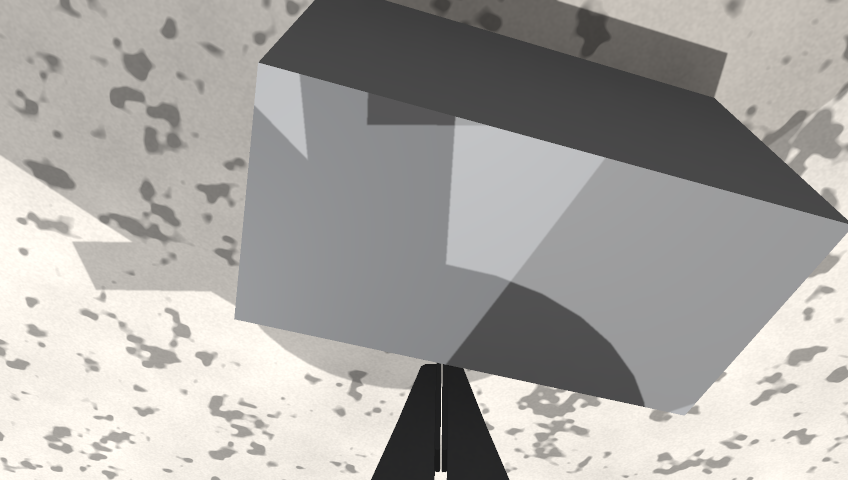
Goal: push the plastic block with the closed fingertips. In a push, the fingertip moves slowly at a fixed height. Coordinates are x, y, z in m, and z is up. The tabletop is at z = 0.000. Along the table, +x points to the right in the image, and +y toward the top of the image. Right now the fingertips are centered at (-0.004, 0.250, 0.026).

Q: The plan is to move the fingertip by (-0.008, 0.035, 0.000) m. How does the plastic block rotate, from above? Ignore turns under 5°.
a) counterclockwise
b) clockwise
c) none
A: b
